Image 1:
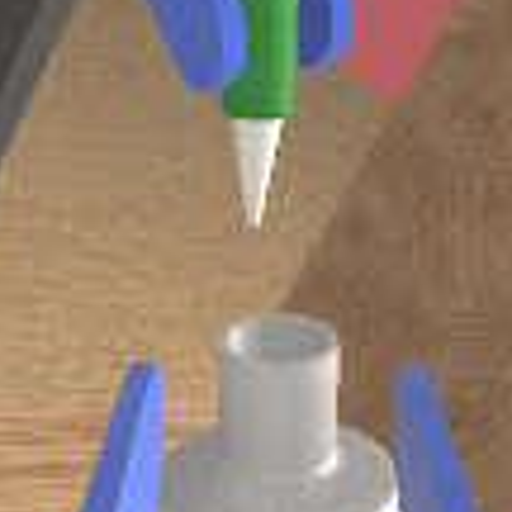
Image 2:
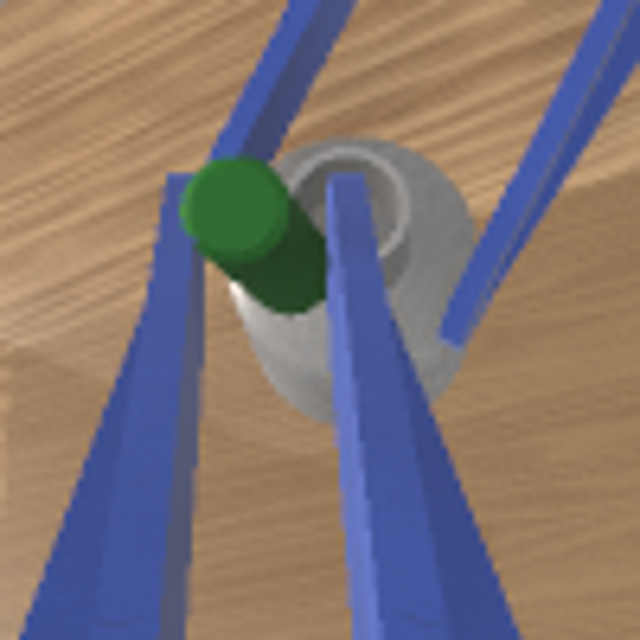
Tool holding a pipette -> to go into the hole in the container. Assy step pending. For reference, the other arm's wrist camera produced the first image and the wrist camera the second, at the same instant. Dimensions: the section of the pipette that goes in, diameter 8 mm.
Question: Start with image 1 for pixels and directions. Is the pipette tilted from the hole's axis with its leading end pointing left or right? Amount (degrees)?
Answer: 2° left

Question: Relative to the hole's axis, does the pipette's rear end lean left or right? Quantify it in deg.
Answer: 2° right

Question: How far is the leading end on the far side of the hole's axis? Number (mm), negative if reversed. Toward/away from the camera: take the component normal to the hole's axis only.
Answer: 15.6

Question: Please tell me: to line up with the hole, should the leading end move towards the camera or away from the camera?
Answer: towards

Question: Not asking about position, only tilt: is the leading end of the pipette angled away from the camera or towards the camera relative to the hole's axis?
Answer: towards
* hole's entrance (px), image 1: x=278, y=339
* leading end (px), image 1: x=253, y=226
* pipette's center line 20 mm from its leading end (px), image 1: x=257, y=99
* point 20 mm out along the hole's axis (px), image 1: x=278, y=212
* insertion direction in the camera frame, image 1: [0.00, 0.90, 0.44]
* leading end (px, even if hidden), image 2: x=312, y=293
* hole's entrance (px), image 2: x=346, y=207
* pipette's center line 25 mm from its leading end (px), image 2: x=281, y=260
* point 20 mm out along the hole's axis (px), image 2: x=340, y=161
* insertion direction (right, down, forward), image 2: [0.09, 0.31, 0.95]
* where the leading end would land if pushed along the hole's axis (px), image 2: x=317, y=315
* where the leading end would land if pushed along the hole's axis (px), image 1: x=253, y=296

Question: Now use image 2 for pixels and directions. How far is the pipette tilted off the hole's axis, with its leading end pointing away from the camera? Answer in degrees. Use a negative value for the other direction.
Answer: 5

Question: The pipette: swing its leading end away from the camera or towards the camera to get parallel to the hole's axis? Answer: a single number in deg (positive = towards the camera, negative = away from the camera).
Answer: 5
